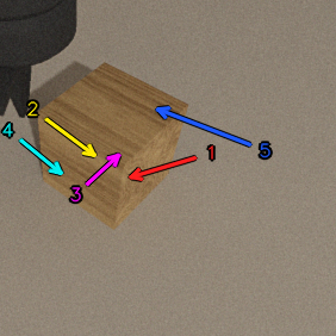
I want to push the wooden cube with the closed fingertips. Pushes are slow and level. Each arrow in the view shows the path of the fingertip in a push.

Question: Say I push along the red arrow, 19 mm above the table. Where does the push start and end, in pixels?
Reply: From [194, 158] to [131, 177]

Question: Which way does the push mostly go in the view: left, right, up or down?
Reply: left

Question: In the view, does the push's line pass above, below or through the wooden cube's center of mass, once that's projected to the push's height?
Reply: Below it

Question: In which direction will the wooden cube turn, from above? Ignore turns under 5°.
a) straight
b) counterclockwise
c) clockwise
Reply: c
